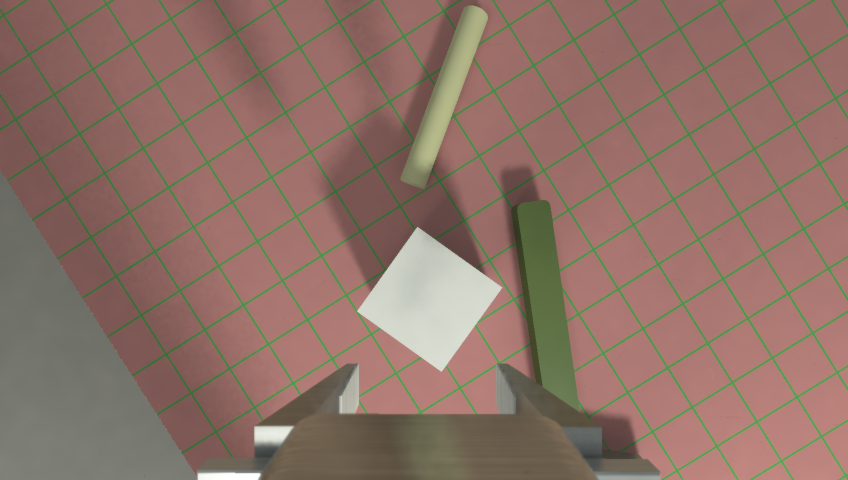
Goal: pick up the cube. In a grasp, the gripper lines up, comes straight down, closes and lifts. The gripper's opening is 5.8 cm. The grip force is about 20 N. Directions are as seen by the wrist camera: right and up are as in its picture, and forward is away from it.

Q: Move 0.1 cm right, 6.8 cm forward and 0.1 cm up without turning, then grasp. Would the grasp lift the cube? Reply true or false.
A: false

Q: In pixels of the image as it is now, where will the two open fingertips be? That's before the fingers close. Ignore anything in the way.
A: (379, 338) and (475, 338)

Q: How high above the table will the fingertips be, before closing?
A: 3.6 cm
